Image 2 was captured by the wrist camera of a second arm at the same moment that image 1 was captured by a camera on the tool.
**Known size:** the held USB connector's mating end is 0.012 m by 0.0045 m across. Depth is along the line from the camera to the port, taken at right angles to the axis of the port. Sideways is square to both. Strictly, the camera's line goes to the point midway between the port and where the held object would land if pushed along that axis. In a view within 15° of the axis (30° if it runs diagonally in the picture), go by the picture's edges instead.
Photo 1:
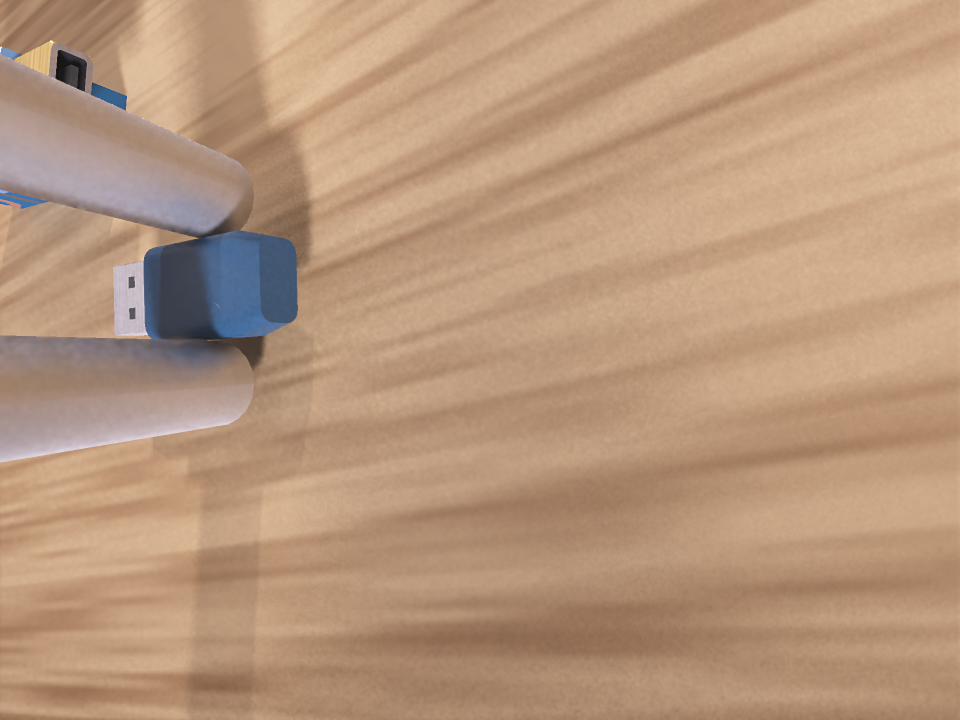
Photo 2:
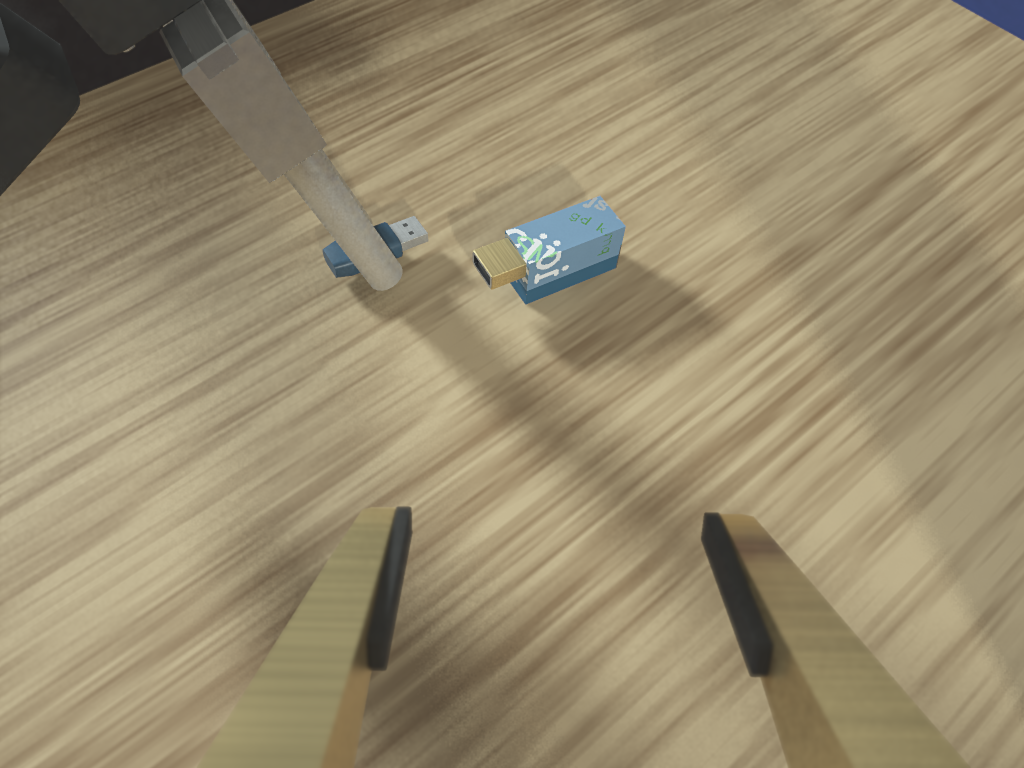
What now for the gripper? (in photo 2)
Twist the held USB connector 5 deg clockwise, as seen from its back end. Shift the held USB connector 22.8 mm down in the image and 30.1 mm closer to the camera. Then guide it straight in.
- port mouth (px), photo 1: (69, 89)
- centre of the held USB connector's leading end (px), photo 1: (125, 301)
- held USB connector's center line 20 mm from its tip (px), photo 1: (196, 291)
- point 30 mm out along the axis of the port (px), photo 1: (171, 45)
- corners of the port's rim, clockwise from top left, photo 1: (57, 48), (87, 60), (81, 128), (51, 118)
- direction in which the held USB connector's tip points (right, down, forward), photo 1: [-0.84, 0.04, 0.55]
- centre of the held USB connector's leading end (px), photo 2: (421, 228)
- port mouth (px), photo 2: (482, 270)
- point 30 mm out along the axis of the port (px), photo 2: (408, 298)
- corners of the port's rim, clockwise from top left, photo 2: (474, 254), (490, 277), (489, 286), (474, 263)
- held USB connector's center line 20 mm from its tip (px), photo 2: (375, 245)
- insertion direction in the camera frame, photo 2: [0.87, -0.38, 0.30]
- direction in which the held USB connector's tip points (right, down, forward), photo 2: [0.86, -0.40, 0.31]
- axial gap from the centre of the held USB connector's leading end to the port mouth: 7.4 mm
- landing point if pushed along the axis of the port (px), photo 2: (438, 222)
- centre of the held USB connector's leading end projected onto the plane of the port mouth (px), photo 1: (102, 303)
